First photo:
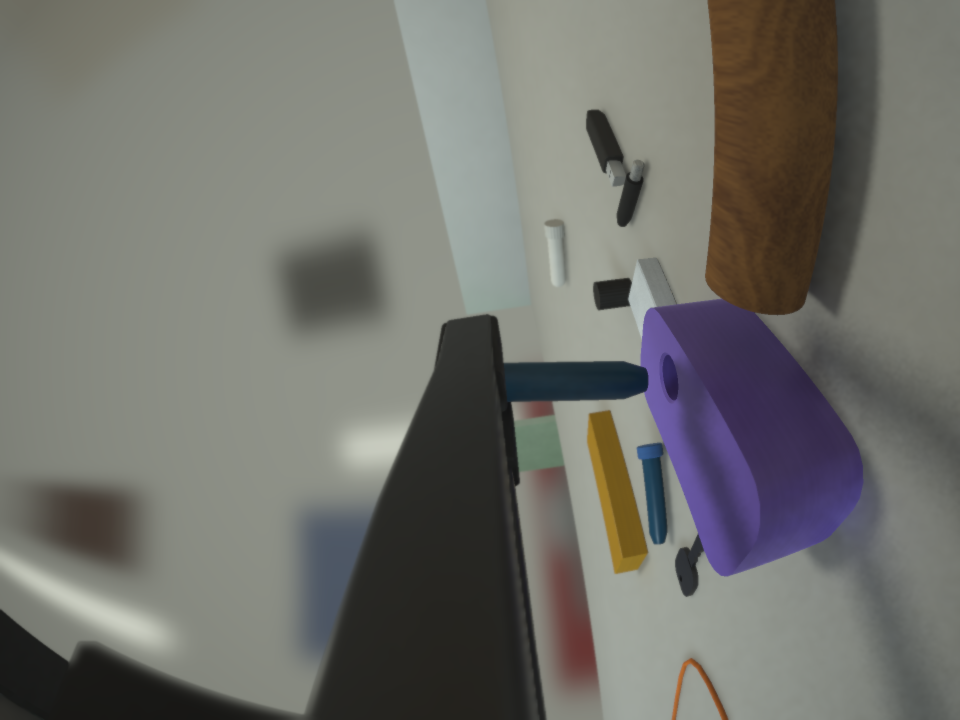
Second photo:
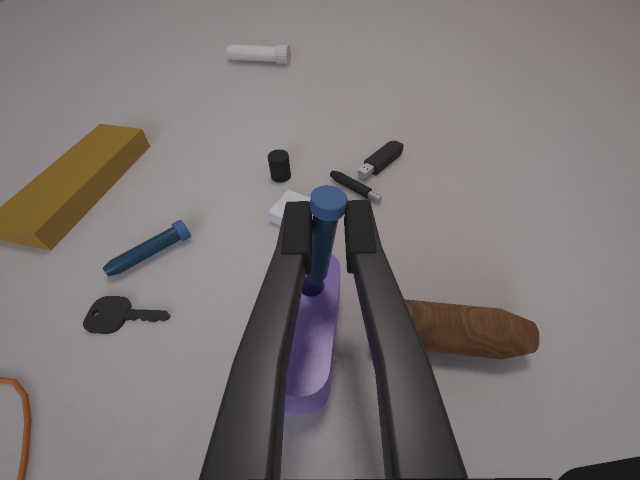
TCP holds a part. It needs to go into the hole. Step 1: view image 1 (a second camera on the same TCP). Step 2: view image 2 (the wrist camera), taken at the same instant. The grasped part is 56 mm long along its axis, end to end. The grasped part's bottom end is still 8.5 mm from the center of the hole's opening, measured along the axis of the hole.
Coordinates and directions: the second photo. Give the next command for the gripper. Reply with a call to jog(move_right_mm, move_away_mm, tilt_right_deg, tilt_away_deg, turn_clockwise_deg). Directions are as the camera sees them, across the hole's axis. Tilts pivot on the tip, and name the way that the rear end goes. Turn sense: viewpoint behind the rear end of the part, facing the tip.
jog(-2.4, 2.6, -8, -1, 0)
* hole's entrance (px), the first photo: (668, 378)
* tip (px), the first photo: (644, 379)
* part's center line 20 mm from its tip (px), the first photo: (574, 381)
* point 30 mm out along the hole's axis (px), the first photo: (568, 394)
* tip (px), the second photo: (315, 279)
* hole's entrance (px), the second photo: (311, 285)
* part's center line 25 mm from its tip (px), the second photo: (320, 248)
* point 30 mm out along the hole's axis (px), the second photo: (308, 250)
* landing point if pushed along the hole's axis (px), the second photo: (316, 288)
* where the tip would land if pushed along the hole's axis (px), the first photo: (672, 375)
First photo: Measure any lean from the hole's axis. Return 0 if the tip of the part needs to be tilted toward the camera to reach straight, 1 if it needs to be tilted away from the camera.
0
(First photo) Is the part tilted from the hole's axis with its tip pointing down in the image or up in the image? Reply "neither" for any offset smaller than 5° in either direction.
down
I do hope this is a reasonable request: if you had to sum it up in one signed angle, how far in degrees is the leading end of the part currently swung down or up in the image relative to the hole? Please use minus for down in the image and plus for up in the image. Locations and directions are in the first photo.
-7°
